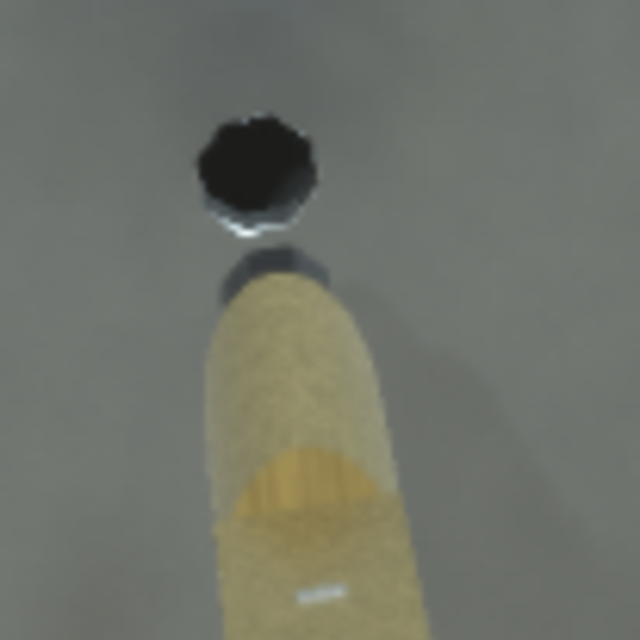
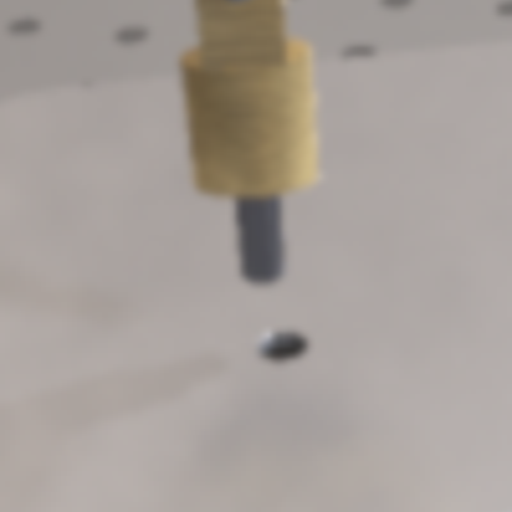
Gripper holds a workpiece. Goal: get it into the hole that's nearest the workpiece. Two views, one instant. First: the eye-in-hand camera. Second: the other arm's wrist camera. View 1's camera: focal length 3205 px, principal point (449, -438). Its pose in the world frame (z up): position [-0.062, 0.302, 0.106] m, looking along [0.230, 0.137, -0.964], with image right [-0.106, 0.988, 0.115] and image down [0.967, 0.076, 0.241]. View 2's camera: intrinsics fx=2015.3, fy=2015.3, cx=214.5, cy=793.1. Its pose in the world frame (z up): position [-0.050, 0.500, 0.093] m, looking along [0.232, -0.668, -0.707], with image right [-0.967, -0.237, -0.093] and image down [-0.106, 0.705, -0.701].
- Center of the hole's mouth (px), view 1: (257, 174)
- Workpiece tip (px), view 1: (275, 294)
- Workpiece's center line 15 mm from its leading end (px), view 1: (301, 472)
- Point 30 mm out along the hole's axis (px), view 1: (303, 519)
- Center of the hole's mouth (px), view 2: (282, 345)
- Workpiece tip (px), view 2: (263, 272)
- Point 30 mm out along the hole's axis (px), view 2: (261, 87)
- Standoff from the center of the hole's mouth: 9.3 mm
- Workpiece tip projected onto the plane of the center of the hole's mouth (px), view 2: (270, 347)
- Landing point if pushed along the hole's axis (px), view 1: (263, 201)

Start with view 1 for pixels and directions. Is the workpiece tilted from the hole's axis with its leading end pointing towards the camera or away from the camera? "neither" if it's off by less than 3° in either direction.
neither

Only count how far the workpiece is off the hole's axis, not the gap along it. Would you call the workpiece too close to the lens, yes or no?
No

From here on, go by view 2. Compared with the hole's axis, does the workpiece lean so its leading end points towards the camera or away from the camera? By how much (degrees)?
0°
